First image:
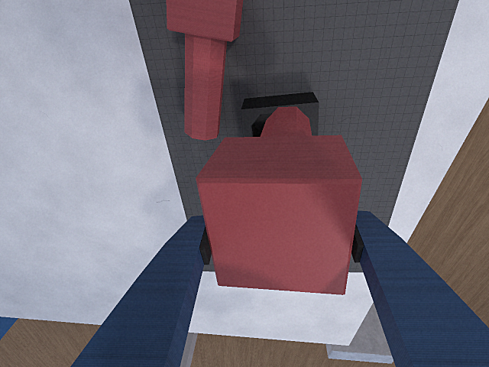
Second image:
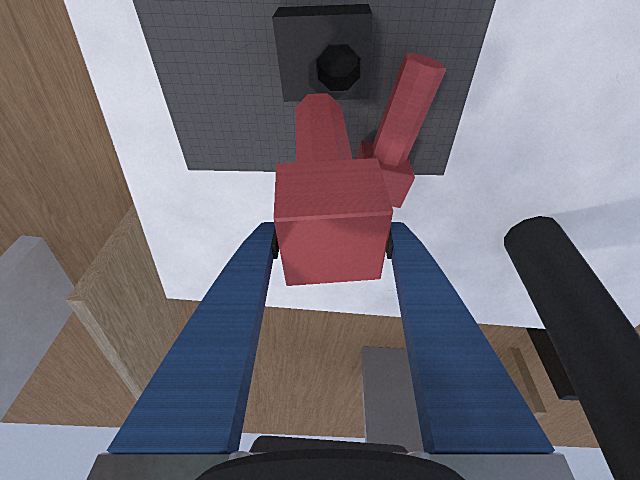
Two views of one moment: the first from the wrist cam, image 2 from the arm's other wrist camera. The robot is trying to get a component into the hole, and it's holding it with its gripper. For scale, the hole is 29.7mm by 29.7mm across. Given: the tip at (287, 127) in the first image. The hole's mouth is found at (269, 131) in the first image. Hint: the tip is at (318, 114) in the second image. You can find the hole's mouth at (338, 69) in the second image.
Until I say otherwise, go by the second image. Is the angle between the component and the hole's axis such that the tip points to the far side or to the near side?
near side
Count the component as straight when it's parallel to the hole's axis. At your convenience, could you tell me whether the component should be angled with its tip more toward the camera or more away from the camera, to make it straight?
Away
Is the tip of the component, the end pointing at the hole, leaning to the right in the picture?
No
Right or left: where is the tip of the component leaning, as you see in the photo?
left
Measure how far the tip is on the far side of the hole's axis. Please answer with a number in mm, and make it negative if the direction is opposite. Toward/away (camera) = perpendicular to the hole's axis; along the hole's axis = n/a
17
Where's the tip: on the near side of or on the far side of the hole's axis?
far side
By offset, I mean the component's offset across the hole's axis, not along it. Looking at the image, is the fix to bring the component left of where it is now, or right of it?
The fix is to bring it right.
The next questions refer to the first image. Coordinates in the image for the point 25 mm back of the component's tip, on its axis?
(286, 139)
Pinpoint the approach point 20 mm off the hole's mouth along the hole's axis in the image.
(269, 141)
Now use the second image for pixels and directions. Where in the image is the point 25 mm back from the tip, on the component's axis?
(320, 135)
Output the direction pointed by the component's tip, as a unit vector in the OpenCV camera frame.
[-0.09, -0.74, 0.67]
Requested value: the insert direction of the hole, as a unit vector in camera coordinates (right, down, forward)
[0.00, -0.69, 0.72]
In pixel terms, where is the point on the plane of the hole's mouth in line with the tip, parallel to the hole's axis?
(320, 93)
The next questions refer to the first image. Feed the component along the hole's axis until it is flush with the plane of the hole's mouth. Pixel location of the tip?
(284, 111)
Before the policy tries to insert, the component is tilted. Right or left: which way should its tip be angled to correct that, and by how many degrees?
Left, 5 degrees
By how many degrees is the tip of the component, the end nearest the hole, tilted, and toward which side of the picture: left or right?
5° to the right
